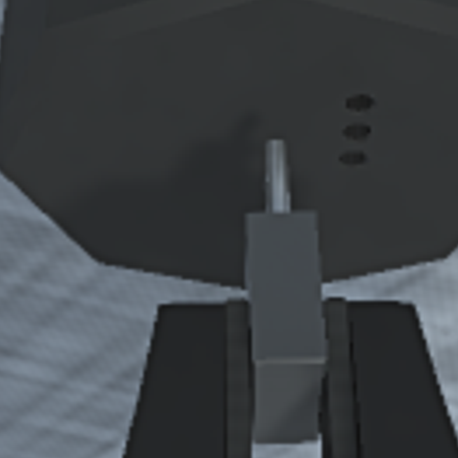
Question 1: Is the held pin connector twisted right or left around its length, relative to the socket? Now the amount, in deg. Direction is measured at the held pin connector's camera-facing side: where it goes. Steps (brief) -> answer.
Across its tip, its midline runs from (265, 175) to (283, 175)
Matched to the socket, that would run from (265, 175) to (283, 175)
So it's rolled about 0°
Final answer: 0°
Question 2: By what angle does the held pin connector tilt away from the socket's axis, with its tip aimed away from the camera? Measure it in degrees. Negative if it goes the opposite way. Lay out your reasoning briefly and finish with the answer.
Tip at (274, 175)
20 mm back along its center line: (285, 368)
If it were straight, that would be at (282, 372)
The difference has a component of 3.6 px towards the camera
At about 4.8 px/mm, that's 3.6 / 4.8 = 0.8 mm
Its back end leans asin(0.8 / 20) = 2° that way, so its tip points away from the camera
Final answer: 2
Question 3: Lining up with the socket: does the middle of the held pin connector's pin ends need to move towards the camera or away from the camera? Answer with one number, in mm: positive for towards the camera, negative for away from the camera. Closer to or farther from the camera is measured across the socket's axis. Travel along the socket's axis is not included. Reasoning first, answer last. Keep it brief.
Tip at (274, 175), socket at (356, 133)
Gap along the axis ≈ 6.7 mm
Pushed straight in, it lands at (272, 118)
Its miss has a component of 19.8 px towards the camera
Scale that way ≈ 5.51 px/mm
Offset = 19.8 / 5.51 = 3.6 mm
Final answer: -3.6
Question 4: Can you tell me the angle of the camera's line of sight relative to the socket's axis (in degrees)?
57°
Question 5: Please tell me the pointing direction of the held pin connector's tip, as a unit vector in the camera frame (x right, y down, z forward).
[-0.02, -0.74, 0.68]
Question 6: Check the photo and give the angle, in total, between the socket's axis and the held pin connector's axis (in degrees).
2°
